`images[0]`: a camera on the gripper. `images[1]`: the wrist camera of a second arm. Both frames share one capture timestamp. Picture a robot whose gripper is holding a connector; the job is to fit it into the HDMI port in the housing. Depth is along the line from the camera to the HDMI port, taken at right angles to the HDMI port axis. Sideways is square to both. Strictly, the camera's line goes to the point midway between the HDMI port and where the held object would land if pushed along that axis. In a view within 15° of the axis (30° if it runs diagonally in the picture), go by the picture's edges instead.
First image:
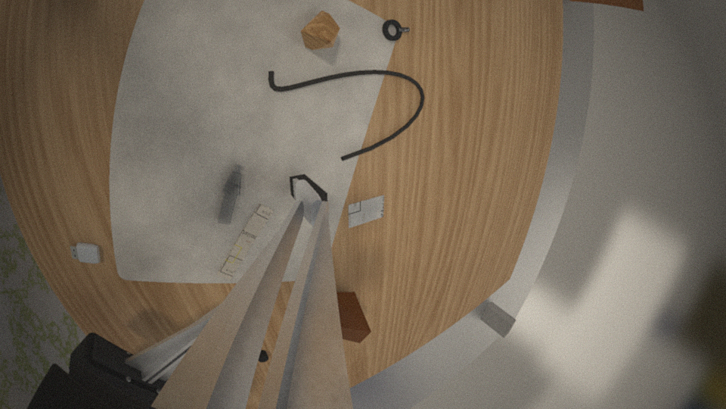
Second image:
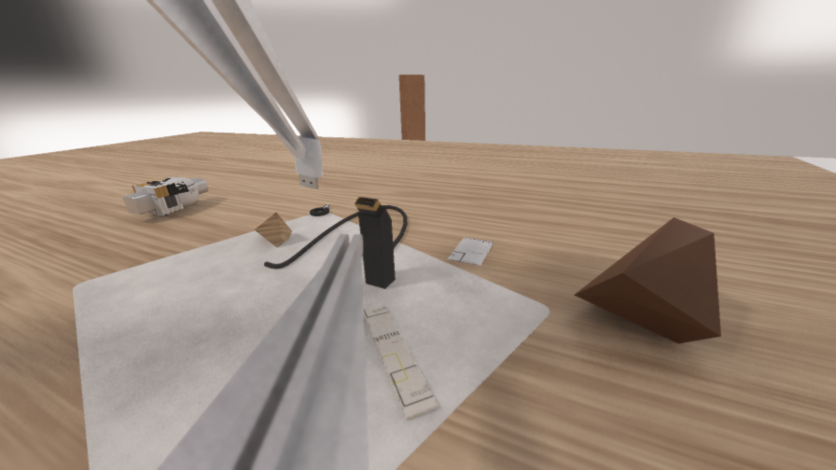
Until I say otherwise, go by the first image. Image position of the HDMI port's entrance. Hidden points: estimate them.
(317, 218)
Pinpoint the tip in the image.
(296, 187)
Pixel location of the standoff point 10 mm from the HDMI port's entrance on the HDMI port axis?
(315, 225)
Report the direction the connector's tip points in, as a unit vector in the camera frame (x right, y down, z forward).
[-0.54, -0.49, 0.69]
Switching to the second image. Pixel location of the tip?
(310, 187)
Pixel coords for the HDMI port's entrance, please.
(365, 201)
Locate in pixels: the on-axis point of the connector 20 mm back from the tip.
(308, 158)
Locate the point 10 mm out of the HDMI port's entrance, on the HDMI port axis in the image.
(360, 192)
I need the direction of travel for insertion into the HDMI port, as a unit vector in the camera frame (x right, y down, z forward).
[0.26, 0.56, 0.78]
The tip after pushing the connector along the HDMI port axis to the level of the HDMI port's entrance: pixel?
(323, 205)
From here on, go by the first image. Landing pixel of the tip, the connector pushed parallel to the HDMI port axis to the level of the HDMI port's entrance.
(303, 177)
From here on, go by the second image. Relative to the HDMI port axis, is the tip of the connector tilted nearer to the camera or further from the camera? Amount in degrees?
15.4° nearer
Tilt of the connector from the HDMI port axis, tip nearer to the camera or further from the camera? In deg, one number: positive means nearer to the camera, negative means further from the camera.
15.4
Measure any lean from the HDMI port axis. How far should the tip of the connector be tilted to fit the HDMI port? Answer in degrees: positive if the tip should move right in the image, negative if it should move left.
+30.2°
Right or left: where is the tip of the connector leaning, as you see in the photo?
left
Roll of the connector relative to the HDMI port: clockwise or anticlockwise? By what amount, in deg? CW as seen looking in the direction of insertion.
0.1° anticlockwise
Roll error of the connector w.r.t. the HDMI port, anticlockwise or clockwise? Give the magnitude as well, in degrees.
0.1° anticlockwise
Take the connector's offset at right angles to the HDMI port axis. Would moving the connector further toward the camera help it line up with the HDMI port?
Yes
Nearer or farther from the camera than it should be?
farther
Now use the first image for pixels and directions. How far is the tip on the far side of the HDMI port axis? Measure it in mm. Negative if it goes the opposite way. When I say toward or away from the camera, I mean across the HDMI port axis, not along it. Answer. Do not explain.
-26.7
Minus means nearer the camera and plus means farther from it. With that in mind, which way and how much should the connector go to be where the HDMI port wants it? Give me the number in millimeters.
+26.7 mm
